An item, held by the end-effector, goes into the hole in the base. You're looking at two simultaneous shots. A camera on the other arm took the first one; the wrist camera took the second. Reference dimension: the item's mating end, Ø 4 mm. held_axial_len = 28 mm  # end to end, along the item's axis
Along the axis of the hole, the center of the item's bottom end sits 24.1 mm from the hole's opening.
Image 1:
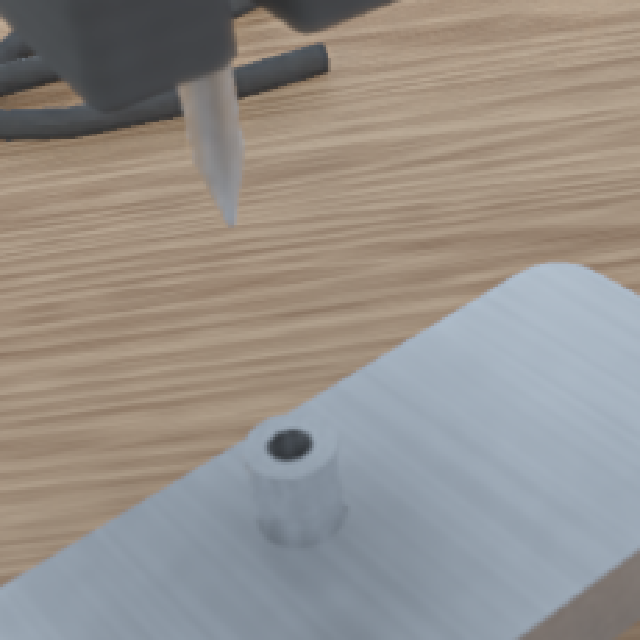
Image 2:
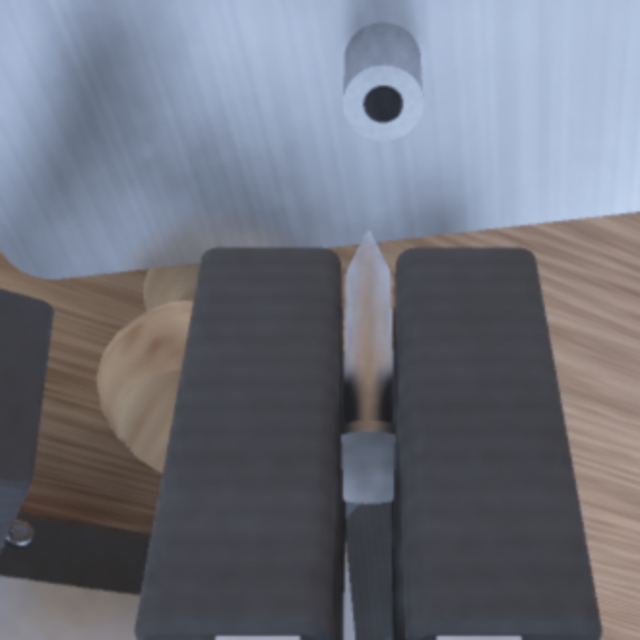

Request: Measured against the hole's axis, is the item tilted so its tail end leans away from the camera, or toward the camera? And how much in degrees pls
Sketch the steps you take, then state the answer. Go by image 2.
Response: Tip at (368, 234)
20 mm back along its center line: (368, 389)
If it were straight, that would be at (368, 389)
The difference has a component of 0.0 px away from the camera
At about 8.6 px/mm, that's 0.0 / 8.6 = 0.0 mm
Its tail end leans asin(0.0 / 20) = 0° that way
So: 0 degrees

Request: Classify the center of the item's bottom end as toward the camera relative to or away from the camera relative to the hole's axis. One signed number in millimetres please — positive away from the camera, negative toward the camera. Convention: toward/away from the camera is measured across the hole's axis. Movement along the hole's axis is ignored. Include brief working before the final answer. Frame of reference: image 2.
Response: Image 2: tip at (368, 234), hole at (383, 104)
Image 1: tip at (231, 225), hole at (289, 445)
Let g be the gap along the axis, d the offset away from image 2's camera, and s the offset to the right in image 2
s ≈ -1.6 mm
In image 2 it looks 11.3 mm out along the axis: 0.5 g + 0.87 d + 0.01 s = 11.3
In image 1 it looks 17.8 mm out along the axis: 0.74 g - 0.62 d + 0.27 s = 17.8
Solving: g = 24.0 mm, d = -0.8 mm
So: -0.8
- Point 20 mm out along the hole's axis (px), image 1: (260, 265)
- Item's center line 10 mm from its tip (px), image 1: (209, 104)
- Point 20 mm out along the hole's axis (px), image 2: (385, 214)
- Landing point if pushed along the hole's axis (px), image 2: (368, 98)
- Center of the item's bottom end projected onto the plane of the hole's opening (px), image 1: (271, 448)
